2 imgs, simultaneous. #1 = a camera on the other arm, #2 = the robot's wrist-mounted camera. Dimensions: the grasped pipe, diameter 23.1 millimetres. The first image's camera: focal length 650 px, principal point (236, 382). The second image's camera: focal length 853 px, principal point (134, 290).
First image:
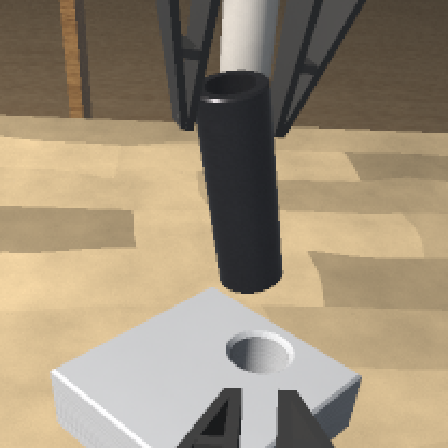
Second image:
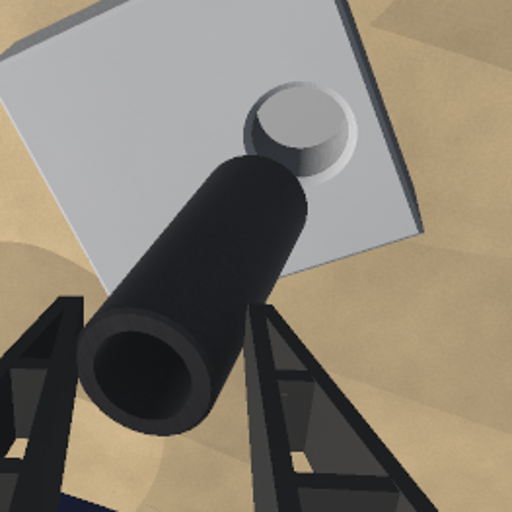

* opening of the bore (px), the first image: (260, 351)
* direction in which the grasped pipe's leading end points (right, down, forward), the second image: [0.36, -0.46, 0.81]
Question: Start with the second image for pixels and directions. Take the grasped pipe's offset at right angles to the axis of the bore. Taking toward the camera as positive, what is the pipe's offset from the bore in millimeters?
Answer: -1.7 mm
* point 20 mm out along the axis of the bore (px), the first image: (265, 311)
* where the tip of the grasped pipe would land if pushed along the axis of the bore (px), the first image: (241, 357)
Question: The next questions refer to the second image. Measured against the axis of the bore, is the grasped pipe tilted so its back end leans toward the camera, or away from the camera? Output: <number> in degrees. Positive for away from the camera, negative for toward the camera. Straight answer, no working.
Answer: -1
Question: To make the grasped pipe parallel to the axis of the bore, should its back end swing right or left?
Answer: right
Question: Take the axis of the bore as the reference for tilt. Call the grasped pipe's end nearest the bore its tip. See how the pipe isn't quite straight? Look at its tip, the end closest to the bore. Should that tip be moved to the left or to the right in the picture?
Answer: Left
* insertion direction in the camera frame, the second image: [0.18, -0.51, 0.84]
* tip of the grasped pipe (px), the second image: (253, 206)
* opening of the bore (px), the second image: (299, 136)
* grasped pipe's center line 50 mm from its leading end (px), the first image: (236, 141)
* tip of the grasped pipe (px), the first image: (251, 274)
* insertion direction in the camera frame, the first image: [-0.08, 0.74, 0.67]
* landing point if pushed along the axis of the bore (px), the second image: (264, 139)
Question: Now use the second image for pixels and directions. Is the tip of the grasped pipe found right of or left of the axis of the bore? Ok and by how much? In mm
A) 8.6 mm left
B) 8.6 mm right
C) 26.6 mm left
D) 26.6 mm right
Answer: A
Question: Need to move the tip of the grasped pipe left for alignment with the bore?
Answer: no
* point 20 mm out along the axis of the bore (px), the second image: (297, 167)
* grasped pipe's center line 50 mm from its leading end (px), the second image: (178, 320)
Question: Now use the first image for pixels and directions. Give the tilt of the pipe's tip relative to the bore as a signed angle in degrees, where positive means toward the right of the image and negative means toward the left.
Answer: +10°
